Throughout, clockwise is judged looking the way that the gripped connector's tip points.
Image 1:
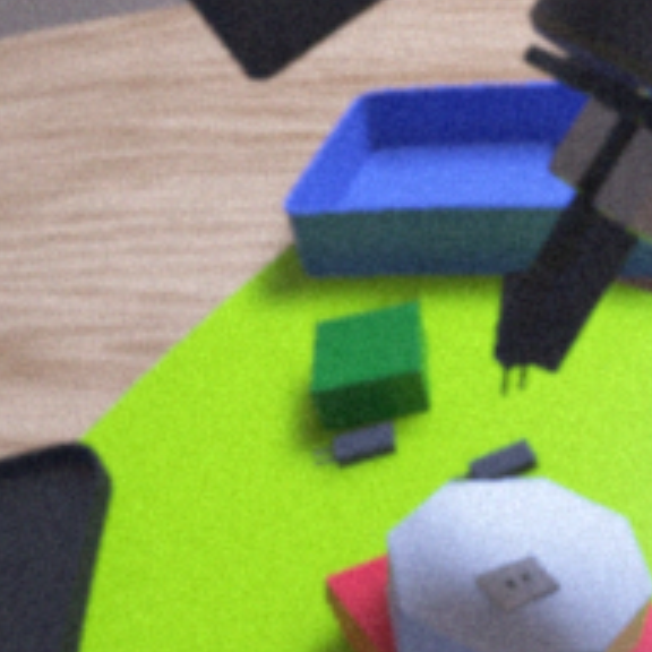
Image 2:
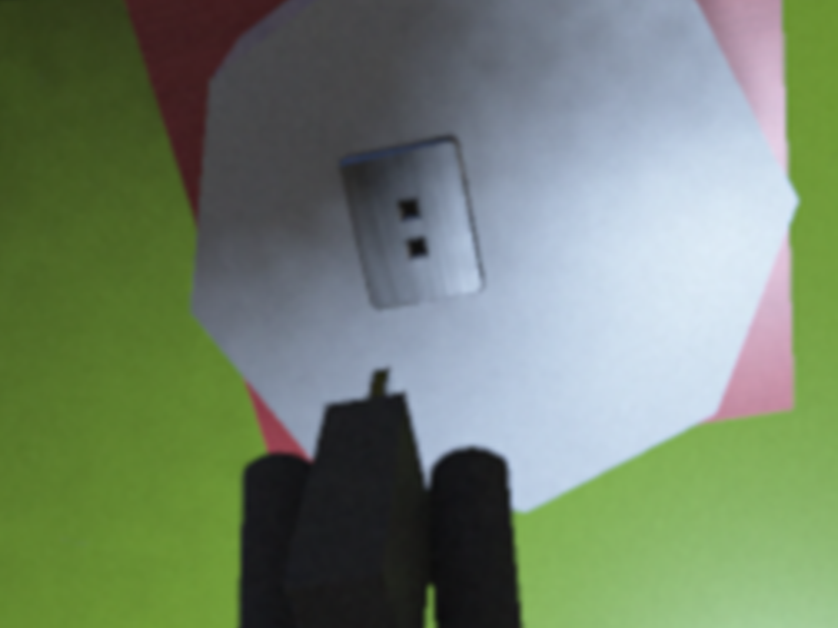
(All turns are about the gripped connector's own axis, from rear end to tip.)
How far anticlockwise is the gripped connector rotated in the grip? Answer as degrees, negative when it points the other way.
11
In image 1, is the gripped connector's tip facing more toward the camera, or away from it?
Away
